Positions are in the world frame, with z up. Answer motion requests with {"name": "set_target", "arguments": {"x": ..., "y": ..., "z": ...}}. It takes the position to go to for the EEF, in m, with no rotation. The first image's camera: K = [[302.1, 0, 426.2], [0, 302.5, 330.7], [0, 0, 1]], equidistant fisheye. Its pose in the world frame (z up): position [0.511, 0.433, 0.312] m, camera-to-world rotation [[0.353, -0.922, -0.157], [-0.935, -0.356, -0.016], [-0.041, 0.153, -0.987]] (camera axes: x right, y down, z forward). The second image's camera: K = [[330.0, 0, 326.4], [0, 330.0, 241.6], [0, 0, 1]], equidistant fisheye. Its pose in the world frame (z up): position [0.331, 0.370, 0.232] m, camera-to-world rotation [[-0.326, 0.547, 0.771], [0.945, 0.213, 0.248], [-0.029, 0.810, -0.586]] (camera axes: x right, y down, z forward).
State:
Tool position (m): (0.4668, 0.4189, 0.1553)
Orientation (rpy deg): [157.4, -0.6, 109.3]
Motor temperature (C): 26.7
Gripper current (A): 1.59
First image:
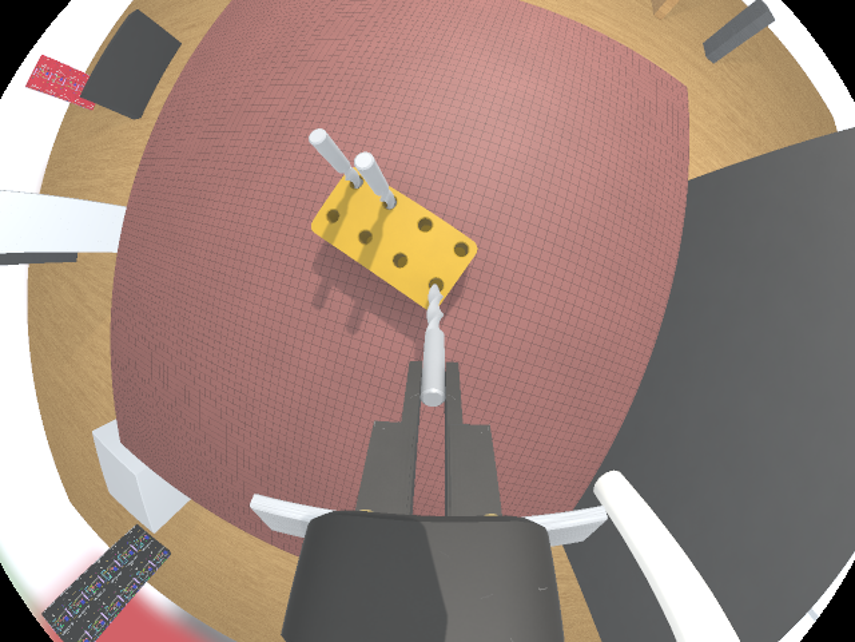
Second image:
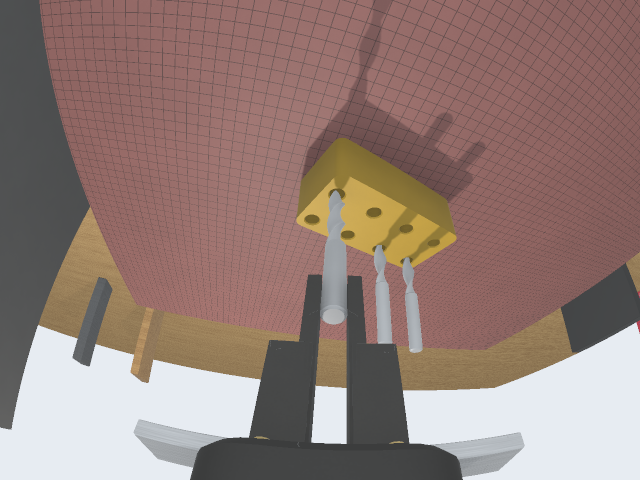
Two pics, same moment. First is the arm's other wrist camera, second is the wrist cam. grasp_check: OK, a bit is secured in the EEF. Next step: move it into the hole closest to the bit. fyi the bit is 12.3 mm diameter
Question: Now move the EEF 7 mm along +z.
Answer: {"name": "set_target", "arguments": {"x": 0.4668, "y": 0.4189, "z": 0.1623}}
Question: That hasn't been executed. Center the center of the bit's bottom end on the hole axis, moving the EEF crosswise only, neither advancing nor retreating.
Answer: {"name": "set_target", "arguments": {"x": 0.4707, "y": 0.4203, "z": 0.1553}}
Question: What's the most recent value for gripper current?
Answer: 1.59 A
